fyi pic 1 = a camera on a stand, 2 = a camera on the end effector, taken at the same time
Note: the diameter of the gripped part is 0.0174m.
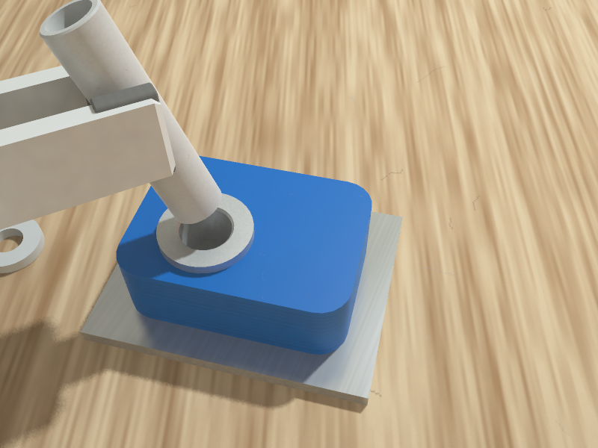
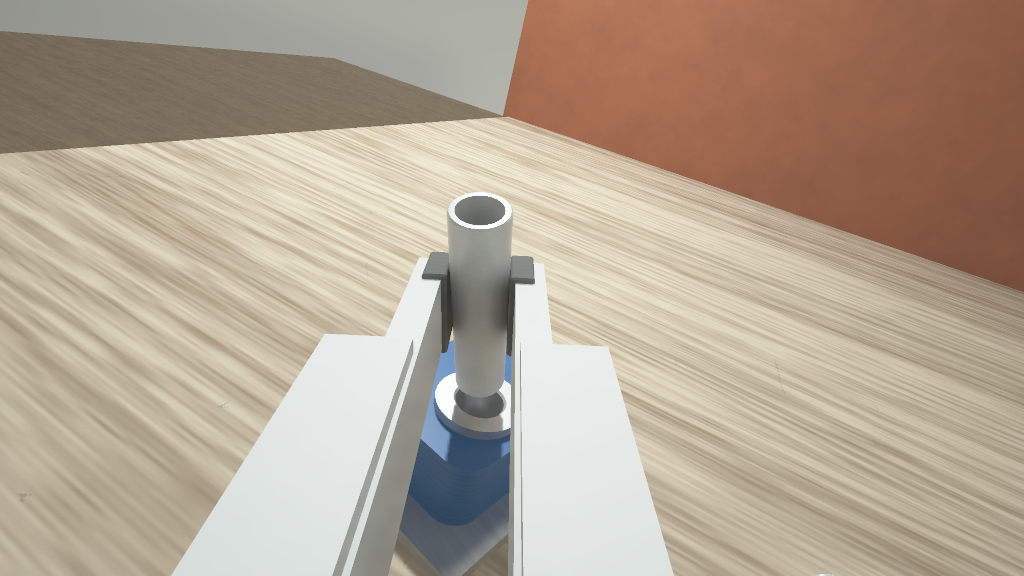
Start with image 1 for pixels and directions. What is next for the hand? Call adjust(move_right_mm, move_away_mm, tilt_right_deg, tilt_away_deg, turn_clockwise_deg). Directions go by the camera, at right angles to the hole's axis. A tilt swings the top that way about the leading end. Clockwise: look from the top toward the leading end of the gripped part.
adjust(0.9, -2.0, 18, -7, 0)
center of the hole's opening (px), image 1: (205, 227)
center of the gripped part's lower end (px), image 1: (197, 203)
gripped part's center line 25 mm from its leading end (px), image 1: (160, 149)
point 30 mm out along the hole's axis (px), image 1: (193, 164)
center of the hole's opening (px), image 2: (480, 399)
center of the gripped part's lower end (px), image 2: (480, 376)
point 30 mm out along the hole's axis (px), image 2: (498, 331)
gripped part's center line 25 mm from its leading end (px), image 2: (480, 330)
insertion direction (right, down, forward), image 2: [-0.23, 0.86, 0.45]
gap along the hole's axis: 10 mm
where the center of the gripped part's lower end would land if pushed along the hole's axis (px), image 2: (474, 398)
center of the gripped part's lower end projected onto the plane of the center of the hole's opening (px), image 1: (201, 223)
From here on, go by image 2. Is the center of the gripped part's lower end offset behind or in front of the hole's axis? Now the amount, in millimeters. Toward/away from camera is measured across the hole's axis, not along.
1 mm in front
